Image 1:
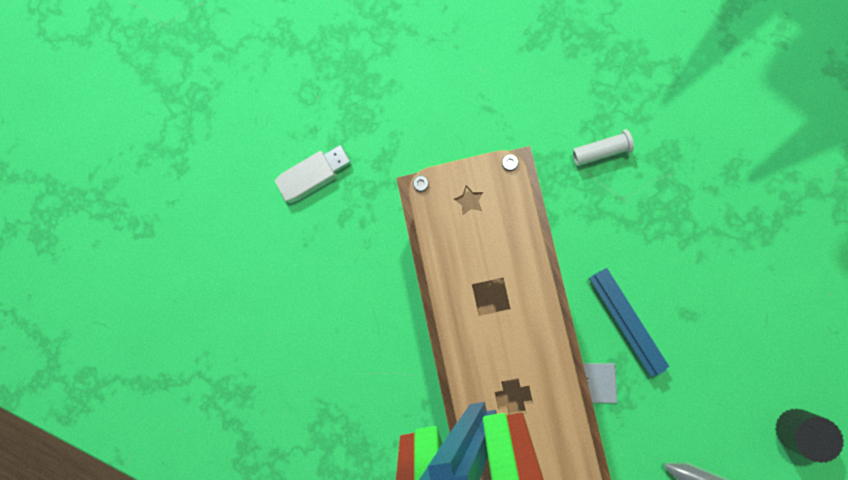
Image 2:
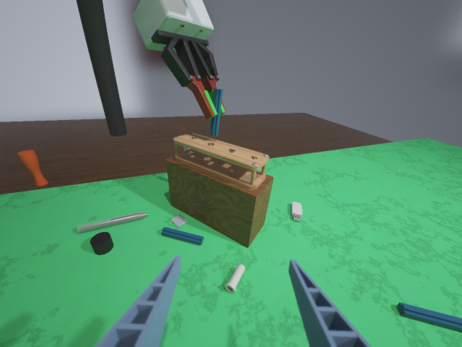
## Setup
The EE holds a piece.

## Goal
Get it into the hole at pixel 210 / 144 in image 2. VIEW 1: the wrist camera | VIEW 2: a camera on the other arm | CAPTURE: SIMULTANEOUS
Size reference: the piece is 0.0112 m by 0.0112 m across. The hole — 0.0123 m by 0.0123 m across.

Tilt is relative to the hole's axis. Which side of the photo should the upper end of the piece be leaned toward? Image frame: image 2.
The left.
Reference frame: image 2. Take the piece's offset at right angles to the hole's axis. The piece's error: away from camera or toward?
Away from the camera.
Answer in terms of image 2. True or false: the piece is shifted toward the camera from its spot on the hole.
False
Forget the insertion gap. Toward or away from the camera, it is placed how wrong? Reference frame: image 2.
Too far away from the camera
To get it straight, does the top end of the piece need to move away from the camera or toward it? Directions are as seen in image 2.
Toward
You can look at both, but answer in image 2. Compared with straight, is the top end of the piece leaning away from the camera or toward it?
Away
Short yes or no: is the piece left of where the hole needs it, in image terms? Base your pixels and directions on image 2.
No
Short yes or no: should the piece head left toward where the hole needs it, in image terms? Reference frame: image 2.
Yes
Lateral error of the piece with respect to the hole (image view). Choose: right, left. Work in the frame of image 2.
Right
